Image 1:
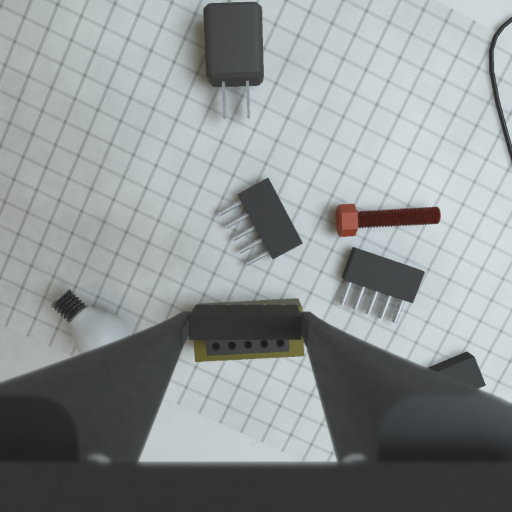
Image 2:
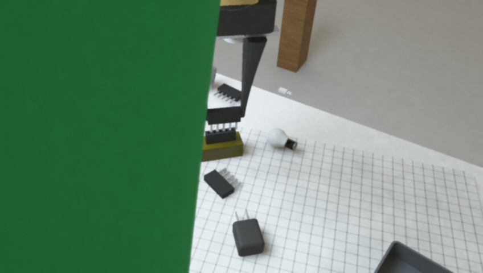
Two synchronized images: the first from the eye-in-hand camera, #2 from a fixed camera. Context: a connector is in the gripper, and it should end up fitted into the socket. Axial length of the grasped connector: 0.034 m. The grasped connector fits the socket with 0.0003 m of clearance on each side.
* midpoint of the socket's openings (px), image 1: (247,344)
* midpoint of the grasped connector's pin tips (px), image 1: (247,307)
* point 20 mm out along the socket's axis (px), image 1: (246,358)
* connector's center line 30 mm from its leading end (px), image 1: (245,325)
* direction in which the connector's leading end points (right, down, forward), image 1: [0.00, -0.11, 0.99]
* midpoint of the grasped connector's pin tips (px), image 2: (223,130)
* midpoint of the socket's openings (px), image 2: (220,131)
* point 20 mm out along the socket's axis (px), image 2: (220,119)
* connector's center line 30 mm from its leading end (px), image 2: (224,111)
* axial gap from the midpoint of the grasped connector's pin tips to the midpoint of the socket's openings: 23 mm
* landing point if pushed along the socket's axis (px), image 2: (223,143)
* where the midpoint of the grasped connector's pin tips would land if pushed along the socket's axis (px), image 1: (248,296)

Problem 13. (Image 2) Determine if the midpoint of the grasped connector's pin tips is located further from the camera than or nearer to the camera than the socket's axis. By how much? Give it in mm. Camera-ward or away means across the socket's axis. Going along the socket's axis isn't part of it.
nearer, 24 mm

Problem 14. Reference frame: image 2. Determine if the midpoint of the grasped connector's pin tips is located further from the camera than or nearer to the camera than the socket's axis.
nearer

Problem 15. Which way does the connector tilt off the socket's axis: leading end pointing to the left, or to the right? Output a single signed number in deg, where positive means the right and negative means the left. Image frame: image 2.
0

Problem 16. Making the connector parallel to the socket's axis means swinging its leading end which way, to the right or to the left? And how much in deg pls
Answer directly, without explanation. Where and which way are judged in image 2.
0 degrees

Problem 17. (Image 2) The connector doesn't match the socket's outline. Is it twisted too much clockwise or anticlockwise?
clockwise

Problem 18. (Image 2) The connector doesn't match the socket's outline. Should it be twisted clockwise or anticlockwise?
anticlockwise
